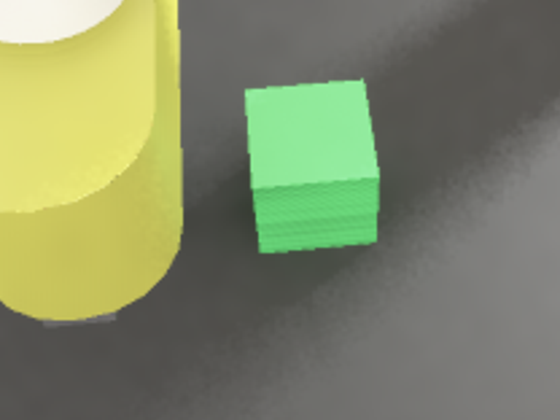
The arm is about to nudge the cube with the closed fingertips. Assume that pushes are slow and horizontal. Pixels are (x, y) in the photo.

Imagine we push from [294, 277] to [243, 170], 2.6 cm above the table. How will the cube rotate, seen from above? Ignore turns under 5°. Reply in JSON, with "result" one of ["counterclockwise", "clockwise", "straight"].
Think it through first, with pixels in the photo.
In the photo, it goes mostly up.
The center of mass is at [311, 167]. Projected to the push's height, it's at [311, 155].
The push's line passes left of the center of mass.
Pushing up, left of the center of mass, turns it clockwise.
Answer: {"result": "clockwise"}
